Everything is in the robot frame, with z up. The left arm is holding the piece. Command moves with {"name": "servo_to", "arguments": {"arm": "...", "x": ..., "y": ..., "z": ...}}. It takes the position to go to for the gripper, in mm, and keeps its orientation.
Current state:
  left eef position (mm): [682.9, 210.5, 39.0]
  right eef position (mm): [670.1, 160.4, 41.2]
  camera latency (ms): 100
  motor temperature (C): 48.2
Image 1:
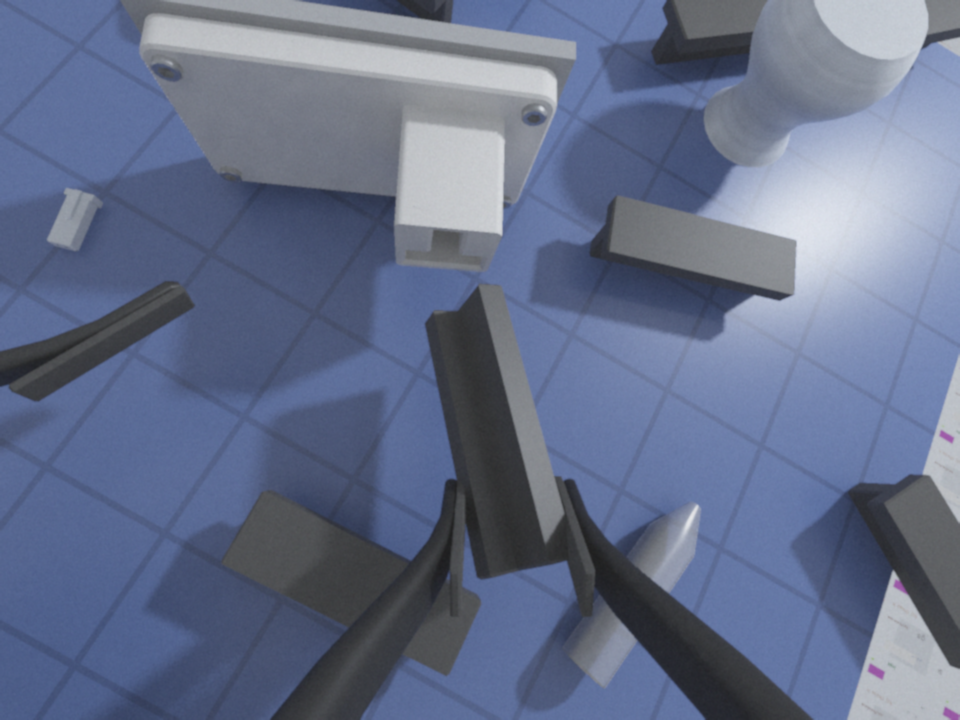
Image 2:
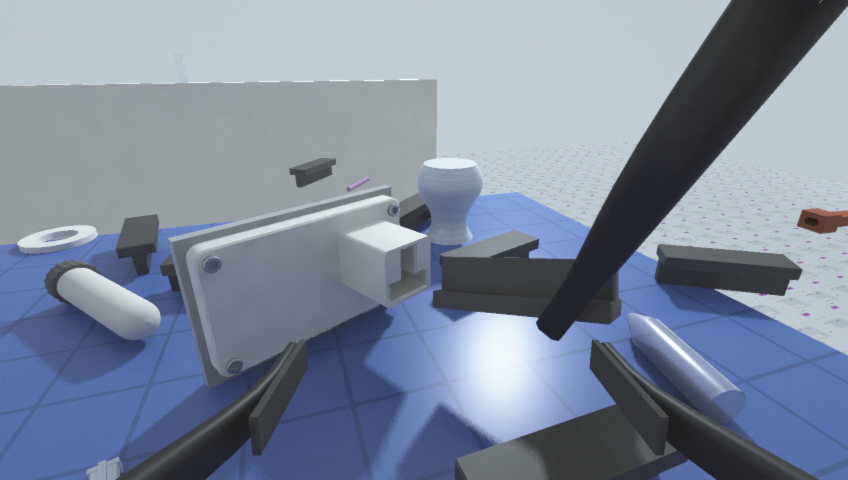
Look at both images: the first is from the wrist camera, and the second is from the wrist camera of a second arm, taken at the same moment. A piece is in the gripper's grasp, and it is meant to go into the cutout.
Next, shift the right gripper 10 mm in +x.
{"name": "servo_to", "arguments": {"arm": "right", "x": 680.1, "y": 160.4, "z": 41.2}}
